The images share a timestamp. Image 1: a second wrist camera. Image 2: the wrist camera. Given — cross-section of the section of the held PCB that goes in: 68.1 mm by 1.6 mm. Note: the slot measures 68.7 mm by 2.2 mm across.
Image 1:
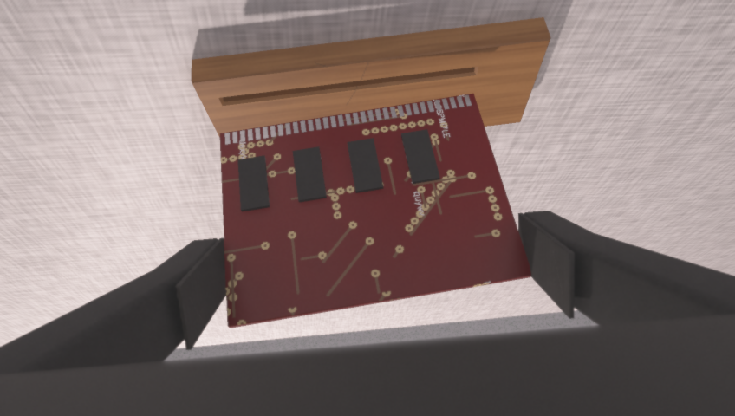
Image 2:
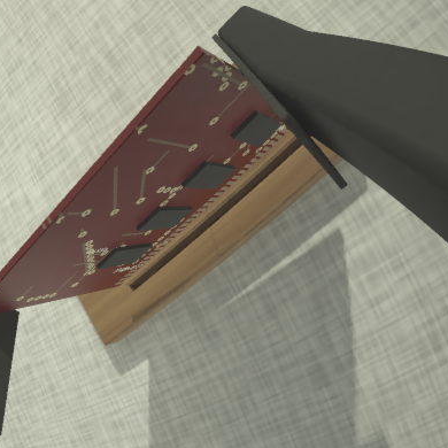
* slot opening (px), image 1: (349, 86)
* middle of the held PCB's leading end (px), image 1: (347, 114)
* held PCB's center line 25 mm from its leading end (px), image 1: (362, 195)
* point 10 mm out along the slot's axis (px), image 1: (353, 116)
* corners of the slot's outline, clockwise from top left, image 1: (224, 98), (472, 68), (471, 74), (226, 103)
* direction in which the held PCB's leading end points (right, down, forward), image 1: [-0.16, -0.87, 0.47]
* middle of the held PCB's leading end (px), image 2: (203, 207)
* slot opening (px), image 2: (215, 215)
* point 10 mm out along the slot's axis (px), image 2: (199, 214)
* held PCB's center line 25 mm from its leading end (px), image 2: (149, 208)
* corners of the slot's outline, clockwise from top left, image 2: (129, 284), (308, 126), (314, 132), (133, 290)
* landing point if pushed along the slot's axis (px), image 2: (216, 208)
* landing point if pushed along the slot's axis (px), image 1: (344, 90)

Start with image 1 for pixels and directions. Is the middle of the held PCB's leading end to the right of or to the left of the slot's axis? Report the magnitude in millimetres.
1 mm left

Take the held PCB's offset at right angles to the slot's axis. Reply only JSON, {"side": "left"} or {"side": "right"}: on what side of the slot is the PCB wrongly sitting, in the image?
{"side": "left"}

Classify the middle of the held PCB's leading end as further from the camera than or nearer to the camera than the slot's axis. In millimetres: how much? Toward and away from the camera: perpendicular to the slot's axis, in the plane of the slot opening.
1 mm further

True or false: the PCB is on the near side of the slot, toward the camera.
False

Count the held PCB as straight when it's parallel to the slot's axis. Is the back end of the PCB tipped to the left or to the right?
right

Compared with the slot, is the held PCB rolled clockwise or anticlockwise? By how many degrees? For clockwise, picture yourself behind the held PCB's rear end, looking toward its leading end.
0°

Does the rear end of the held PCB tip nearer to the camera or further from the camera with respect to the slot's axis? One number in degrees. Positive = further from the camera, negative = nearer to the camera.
-2

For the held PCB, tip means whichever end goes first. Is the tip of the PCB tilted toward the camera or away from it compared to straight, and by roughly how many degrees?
Away from the camera, 2°

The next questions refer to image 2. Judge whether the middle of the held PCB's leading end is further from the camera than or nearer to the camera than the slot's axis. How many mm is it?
0 mm
